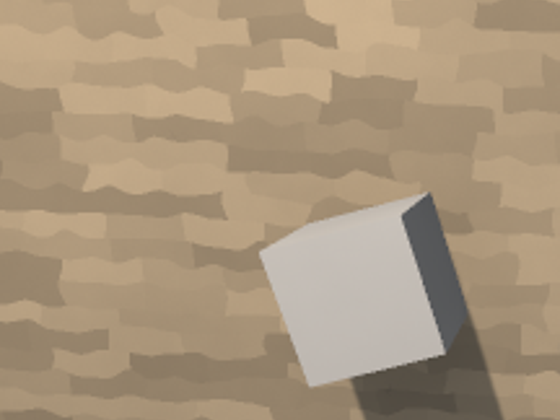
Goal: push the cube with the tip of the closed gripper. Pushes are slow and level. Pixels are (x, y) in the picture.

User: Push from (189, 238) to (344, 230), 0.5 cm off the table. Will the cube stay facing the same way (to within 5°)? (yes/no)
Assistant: no

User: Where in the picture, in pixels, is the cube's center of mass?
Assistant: (372, 285)

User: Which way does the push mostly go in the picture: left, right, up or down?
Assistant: right
